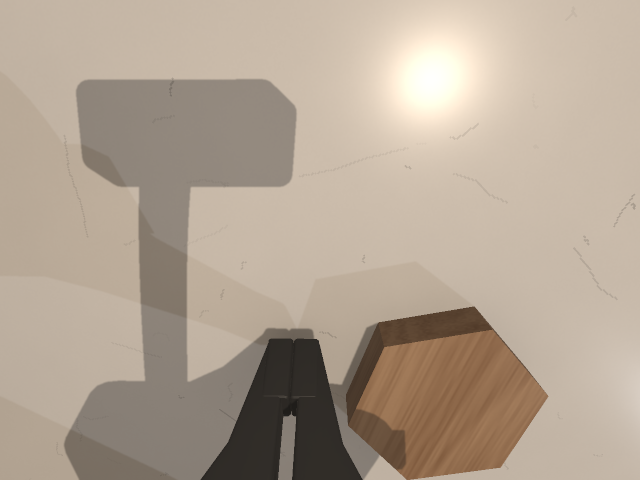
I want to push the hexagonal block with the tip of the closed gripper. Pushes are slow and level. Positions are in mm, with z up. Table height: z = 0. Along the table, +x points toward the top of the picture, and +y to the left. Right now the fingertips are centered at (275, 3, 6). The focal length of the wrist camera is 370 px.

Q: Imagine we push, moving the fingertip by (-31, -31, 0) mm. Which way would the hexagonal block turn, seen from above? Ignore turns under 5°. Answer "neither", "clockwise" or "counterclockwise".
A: counterclockwise

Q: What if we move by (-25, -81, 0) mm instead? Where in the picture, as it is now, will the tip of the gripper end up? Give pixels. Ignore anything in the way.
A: (512, 408)
